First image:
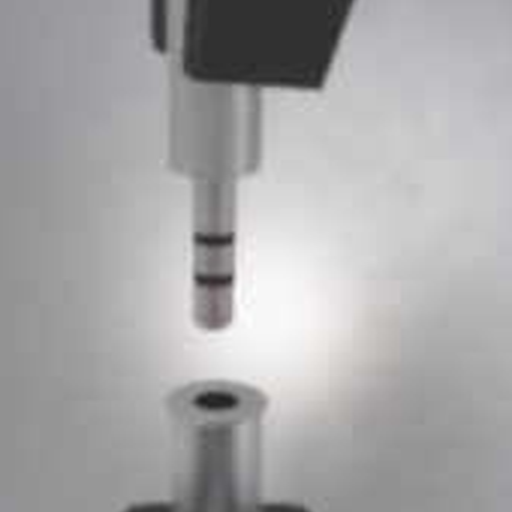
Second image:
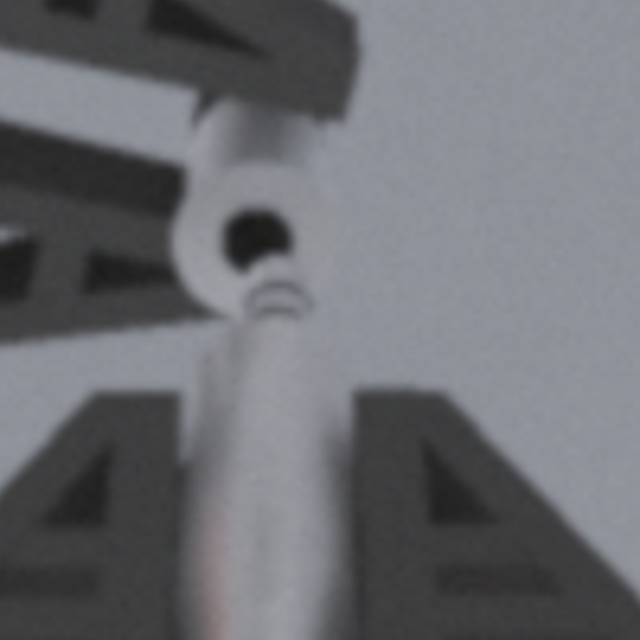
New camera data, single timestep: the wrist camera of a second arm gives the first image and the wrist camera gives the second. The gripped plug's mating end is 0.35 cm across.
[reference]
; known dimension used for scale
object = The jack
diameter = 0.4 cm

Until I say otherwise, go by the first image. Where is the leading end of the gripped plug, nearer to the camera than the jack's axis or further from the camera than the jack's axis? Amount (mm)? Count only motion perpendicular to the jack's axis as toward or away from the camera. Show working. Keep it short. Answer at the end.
The first image: tip at (214, 326), jack at (216, 401)
The second image: tip at (279, 285), jack at (257, 241)
Let g be the gap along the axis, d the offset away from the first image's camera, and s the offset to the right in the first image
s ≈ -0.2 mm
In the first image it looks 6.3 mm out along the axis: 0.91 g + 0.42 d = 6.3
In the second image it looks 1.2 mm across the axis (right is positive): 0.97 d - 0.23 s = 1.2
Solving: g = 6.4 mm, d = 1.2 mm
Answer: Further, 1.2 mm

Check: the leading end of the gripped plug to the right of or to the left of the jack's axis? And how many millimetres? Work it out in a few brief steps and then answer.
Tip at (214, 326), jack at (216, 401)
Gap along the axis ≈ 6.4 mm
Pushed straight in, it lands at (214, 395)
Its miss has a component of 2.1 px to the left
Scale that way ≈ 11.73 px/mm
Offset = 2.1 / 11.73 = 0.2 mm
Answer: Left, 0.2 mm

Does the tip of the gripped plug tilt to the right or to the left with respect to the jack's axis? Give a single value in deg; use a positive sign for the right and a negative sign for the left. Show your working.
Tip at (214, 326)
20 mm back along its center line: (215, 93)
If it were straight, that would be at (213, 92)
The difference has a component of 1.3 px to the right
At about 12.83 px/mm, that's 1.3 / 12.83 = 0.1 mm
Its tail end leans asin(0.1 / 20) = 0° that way
Answer: 0

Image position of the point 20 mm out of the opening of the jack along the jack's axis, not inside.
(216, 174)

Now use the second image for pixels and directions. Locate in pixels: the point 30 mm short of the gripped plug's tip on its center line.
(267, 534)

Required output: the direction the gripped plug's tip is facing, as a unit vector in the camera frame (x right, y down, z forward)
[0.00, -0.43, 0.90]

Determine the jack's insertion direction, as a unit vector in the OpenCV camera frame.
[-0.02, -0.43, 0.90]

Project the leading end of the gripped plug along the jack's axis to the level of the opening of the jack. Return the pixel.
(278, 243)
